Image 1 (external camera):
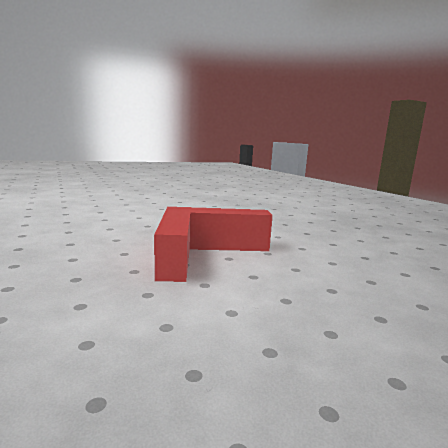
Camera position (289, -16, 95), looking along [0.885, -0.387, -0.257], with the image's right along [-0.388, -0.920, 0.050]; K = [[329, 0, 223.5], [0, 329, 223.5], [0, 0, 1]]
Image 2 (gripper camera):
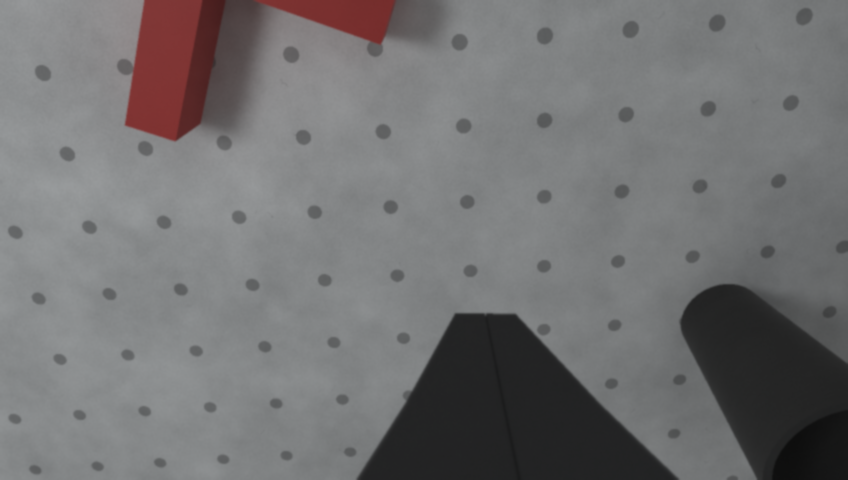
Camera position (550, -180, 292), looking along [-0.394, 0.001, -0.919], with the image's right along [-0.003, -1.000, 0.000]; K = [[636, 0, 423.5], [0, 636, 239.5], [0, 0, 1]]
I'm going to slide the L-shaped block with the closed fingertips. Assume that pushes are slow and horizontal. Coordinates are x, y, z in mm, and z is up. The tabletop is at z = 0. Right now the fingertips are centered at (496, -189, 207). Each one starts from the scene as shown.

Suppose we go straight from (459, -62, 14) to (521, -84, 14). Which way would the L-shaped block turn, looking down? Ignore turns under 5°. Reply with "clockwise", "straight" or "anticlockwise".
clockwise

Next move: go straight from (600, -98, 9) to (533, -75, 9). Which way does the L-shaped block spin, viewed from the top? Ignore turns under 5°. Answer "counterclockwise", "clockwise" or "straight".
counterclockwise

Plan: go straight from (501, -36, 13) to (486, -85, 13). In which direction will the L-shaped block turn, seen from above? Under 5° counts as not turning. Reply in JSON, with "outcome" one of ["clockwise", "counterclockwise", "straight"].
{"outcome": "counterclockwise"}

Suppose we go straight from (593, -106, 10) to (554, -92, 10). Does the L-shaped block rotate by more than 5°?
Yes

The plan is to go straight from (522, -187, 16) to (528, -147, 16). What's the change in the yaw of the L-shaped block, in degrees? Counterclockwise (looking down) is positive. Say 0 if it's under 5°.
0

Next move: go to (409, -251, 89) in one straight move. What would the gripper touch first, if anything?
Nothing

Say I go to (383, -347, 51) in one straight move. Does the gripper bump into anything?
Yes

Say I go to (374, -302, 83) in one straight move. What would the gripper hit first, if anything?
The cup
